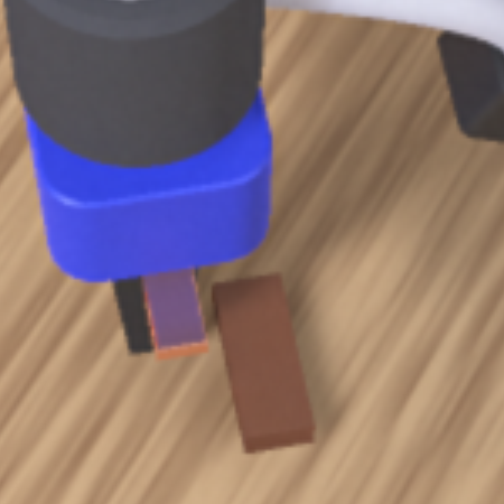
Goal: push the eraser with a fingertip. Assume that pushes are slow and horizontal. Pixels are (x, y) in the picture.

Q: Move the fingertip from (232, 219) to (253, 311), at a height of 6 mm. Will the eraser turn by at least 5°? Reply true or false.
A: false

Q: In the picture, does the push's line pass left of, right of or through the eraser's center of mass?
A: Through it

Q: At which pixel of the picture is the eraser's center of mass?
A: (262, 362)

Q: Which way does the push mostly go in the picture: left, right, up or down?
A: down
